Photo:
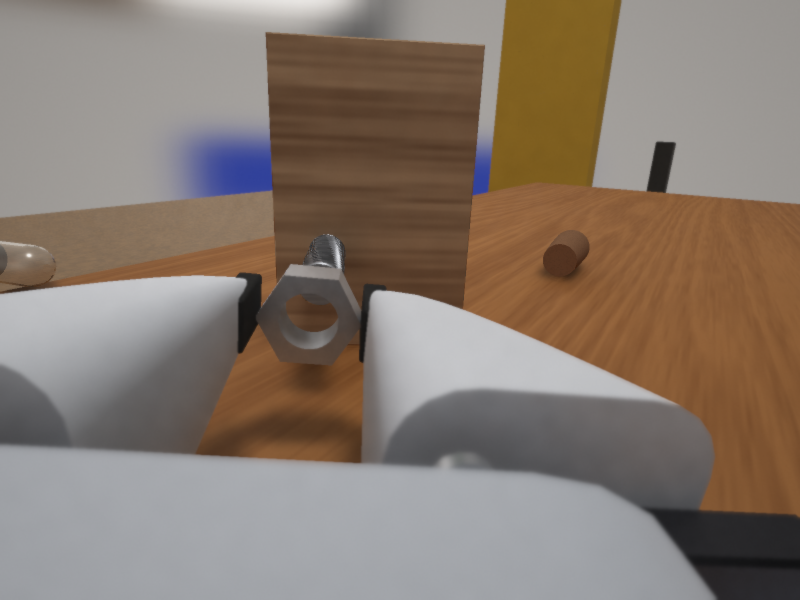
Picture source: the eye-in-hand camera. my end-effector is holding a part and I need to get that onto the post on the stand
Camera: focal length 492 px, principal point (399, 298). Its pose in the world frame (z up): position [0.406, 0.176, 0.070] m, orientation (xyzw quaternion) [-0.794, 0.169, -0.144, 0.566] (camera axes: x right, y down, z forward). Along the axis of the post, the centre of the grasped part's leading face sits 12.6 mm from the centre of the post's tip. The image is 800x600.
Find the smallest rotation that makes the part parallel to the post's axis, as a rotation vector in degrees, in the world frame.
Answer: [1, -1, 1]
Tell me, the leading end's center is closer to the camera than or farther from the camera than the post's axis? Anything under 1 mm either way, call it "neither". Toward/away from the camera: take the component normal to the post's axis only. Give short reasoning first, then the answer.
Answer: Leading end at (313, 306), post at (319, 284)
Gap along the axis ≈ 12.6 mm
Pushed straight on, it lands at (317, 290)
Its miss has a component of 5.8 px farther from the camera
Scale that way ≈ 3.76 px/mm
Offset = 5.8 / 3.76 = 1.5 mm
=> Farther
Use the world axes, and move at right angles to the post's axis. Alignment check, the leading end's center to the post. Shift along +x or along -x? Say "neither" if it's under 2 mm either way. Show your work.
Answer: Move right ≈ 0.4 mm, along [0.91, -0.34, -0.22]
Move farther from the camera ≈ -1.5 mm, along [-0.20, 0.08, -0.98]
x: 0.4 × 0.91 + -1.5 × -0.2 = 0.7 mm
=> neither
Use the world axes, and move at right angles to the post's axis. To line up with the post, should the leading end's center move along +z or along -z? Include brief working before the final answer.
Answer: Move right ≈ 0.4 mm, along [0.91, -0.34, -0.22]
Move farther from the camera ≈ -1.5 mm, along [-0.20, 0.08, -0.98]
z: 0.4 × -0.22 + -1.5 × -0.98 = 1.4 mm
=> +z
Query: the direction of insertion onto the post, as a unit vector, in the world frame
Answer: [0.35, 0.94, 0.00]
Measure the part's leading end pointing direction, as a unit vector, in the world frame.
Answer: [0.37, 0.93, -0.03]
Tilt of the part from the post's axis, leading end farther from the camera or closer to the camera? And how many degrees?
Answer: Farther, 1 degree
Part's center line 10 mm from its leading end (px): (308, 321)
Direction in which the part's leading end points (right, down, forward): [-0.07, -0.29, 0.95]
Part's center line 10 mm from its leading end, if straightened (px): (309, 322)
